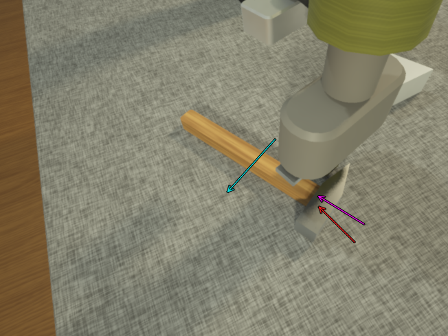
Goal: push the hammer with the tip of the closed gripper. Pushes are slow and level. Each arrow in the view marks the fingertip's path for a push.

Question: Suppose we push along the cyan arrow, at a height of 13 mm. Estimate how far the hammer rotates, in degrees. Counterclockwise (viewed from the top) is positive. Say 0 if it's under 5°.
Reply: 44
